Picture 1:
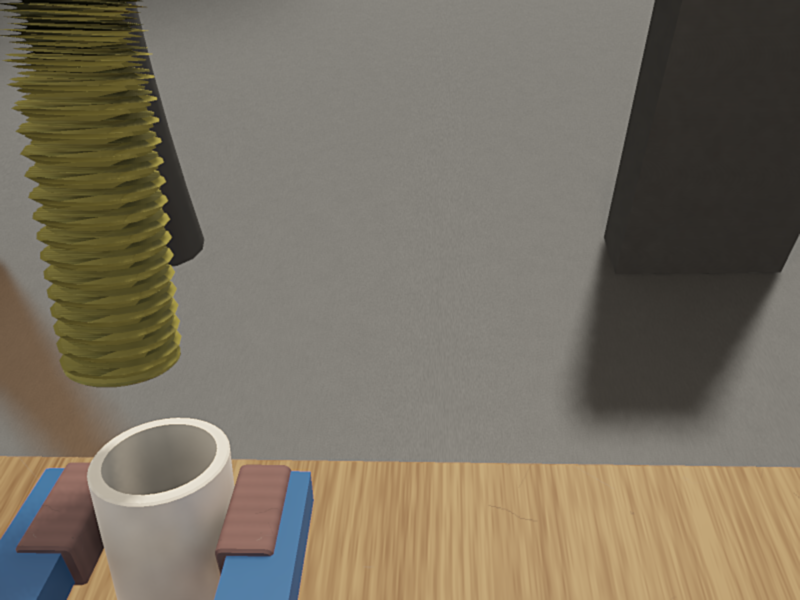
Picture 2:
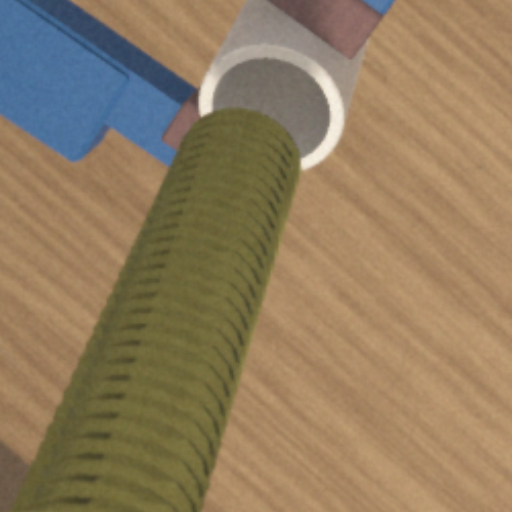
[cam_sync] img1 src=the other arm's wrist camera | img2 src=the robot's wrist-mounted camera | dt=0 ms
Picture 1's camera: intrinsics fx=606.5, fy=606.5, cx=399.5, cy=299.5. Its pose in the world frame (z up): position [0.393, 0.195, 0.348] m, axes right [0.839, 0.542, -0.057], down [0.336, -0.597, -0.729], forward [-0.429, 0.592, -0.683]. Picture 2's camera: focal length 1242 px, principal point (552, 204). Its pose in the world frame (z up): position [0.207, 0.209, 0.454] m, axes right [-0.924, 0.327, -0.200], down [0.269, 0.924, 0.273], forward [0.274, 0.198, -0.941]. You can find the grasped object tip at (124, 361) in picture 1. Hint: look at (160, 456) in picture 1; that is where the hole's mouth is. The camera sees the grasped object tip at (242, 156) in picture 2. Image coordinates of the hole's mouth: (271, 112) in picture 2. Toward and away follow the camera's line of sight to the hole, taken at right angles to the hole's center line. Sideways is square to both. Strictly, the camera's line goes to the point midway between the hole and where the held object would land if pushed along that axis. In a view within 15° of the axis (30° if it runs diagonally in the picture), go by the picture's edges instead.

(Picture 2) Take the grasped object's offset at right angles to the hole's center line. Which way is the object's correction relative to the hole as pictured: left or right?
Right

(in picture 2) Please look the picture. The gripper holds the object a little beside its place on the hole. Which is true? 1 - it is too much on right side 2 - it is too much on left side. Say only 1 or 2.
2

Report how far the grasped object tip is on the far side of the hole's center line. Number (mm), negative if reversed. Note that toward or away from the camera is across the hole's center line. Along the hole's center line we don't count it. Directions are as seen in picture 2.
-2.7

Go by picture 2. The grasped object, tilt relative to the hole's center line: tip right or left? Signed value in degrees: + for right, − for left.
-1

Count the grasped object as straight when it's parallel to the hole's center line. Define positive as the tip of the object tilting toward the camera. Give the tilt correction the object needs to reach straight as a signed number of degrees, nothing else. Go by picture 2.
-2

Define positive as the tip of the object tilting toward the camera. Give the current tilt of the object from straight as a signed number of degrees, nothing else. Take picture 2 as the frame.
2

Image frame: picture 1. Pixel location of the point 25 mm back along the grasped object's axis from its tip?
(104, 225)

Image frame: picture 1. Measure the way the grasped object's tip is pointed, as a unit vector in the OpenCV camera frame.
[-0.05, 0.92, 0.39]

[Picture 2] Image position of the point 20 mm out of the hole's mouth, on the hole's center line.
(249, 164)

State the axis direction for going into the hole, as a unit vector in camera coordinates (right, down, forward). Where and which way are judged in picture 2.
[-0.01, -0.51, 0.86]

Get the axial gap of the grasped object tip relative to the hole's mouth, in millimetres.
23.0

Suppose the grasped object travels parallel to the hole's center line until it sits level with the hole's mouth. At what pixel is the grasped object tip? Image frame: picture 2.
(267, 96)

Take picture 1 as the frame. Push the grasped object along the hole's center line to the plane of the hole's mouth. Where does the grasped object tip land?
(144, 463)

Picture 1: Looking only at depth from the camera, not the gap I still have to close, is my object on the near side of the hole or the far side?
It's on the near side.

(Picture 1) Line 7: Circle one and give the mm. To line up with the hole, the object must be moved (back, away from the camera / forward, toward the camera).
Back, away from the camera, 0.8 mm
